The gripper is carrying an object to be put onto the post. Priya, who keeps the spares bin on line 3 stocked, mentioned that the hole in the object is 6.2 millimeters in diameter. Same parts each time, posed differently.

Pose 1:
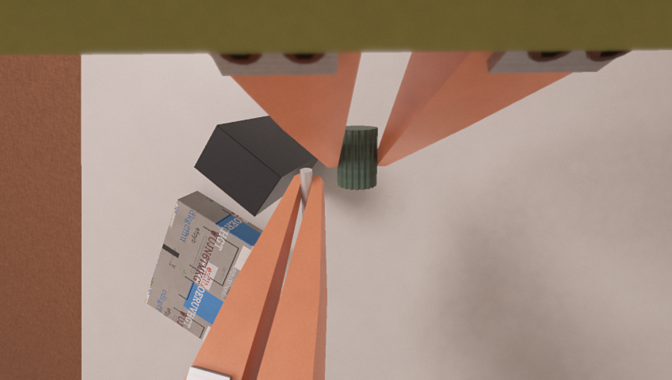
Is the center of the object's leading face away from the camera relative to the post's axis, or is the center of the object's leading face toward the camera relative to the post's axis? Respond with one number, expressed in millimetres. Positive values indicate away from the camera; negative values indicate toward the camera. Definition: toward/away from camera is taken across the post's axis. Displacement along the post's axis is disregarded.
-20

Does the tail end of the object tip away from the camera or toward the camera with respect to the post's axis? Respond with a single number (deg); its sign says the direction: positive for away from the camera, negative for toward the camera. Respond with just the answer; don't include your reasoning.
8

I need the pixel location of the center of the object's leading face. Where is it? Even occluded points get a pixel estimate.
[357, 184]

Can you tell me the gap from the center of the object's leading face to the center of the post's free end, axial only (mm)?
1

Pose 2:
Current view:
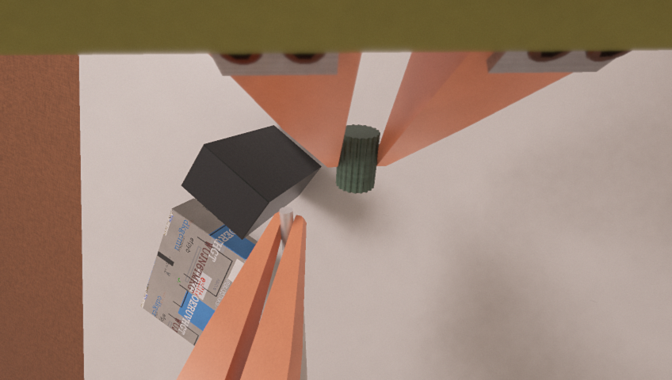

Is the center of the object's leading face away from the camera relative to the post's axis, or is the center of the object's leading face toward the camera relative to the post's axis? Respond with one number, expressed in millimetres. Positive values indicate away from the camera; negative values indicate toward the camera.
0

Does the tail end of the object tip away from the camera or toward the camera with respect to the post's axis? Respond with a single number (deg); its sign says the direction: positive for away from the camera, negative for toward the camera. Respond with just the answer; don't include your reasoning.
-3

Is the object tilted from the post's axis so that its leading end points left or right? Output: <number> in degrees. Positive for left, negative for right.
2

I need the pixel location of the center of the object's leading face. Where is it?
[355, 184]

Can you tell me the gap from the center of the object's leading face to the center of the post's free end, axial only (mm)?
12

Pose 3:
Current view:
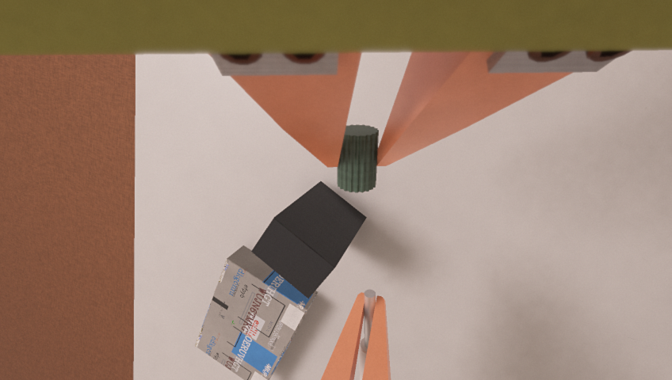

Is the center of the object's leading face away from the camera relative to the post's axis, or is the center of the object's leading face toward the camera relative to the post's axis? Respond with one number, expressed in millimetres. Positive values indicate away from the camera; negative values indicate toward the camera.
-2

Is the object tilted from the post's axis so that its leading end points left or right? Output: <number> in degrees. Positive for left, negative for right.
2

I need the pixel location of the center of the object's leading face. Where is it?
[356, 184]

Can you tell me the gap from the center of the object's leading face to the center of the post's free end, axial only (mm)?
62

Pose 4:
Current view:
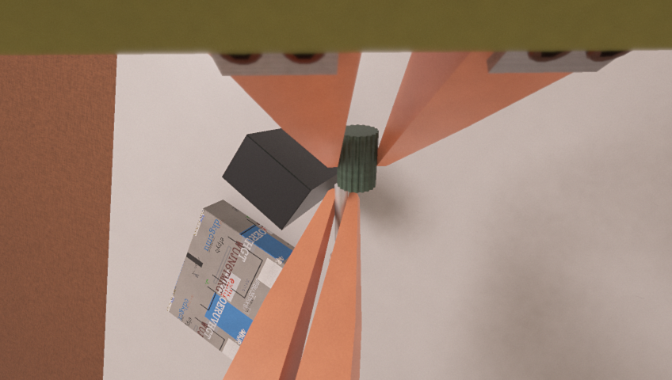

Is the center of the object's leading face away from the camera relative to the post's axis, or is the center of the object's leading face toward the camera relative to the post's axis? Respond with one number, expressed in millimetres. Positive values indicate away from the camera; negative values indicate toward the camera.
-5

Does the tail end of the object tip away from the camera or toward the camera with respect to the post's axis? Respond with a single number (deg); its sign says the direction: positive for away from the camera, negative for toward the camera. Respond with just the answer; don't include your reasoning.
-4

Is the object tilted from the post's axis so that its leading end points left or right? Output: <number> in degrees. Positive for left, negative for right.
0

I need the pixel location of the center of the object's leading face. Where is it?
[356, 184]

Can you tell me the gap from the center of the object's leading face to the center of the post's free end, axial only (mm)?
2
